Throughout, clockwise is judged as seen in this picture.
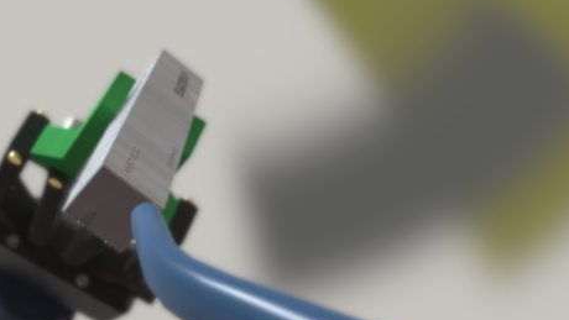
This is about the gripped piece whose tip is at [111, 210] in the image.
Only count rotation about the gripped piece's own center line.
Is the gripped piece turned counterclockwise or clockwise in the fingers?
Clockwise
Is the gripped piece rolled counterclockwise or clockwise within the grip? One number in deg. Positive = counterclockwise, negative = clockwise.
-7
